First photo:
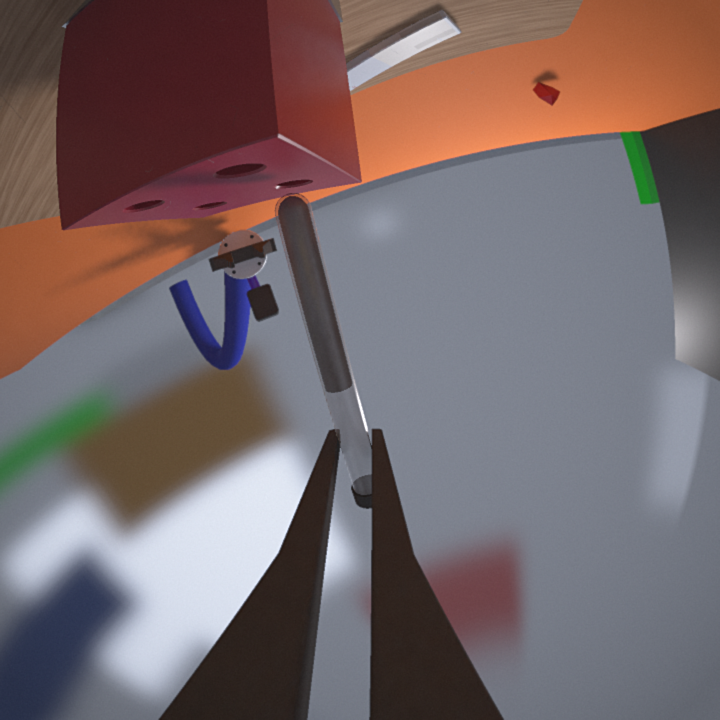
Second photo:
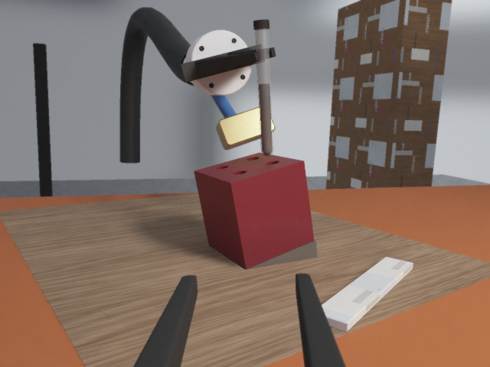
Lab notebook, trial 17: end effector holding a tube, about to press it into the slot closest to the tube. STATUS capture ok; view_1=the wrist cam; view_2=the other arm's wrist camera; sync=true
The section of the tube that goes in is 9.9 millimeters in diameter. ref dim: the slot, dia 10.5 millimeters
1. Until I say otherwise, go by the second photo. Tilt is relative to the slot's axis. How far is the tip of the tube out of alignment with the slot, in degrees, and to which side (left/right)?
6 degrees, left
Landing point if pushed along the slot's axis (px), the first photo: (287, 179)
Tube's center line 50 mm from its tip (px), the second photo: (264, 93)
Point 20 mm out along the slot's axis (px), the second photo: (268, 138)
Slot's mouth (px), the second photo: (272, 162)
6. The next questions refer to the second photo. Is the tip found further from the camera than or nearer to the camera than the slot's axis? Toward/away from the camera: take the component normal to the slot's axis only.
Further
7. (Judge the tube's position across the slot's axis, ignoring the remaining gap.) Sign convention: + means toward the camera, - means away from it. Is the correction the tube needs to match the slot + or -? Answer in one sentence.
The correction is +.
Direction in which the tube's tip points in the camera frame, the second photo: [0.05, 0.96, 0.26]
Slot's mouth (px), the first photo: (293, 184)
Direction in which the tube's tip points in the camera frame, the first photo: [-0.22, -0.91, -0.35]
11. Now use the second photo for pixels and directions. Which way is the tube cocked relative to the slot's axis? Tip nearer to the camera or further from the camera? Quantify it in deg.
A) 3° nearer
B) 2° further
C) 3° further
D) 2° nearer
D
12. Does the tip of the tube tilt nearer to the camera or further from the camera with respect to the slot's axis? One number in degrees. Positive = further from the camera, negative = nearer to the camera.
-2
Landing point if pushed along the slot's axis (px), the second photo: (268, 160)
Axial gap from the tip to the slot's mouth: 4.1 mm
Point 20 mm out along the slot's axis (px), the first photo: (302, 249)
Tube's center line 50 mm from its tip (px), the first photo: (333, 364)
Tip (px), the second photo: (267, 156)
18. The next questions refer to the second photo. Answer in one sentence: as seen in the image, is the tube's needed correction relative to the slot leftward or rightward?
Its needed correction is rightward.
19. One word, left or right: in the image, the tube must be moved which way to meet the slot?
right
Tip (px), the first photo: (288, 193)
